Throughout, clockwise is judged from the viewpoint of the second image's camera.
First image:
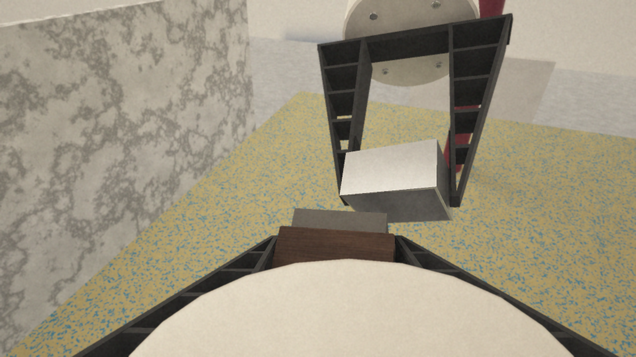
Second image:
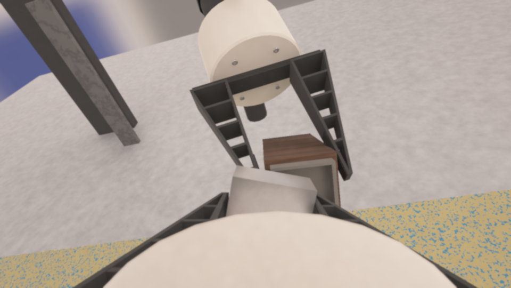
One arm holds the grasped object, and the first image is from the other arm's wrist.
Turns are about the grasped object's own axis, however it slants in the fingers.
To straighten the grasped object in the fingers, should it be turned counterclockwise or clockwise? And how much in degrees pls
counterclockwise, 10 degrees
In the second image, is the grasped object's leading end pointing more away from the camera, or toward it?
away
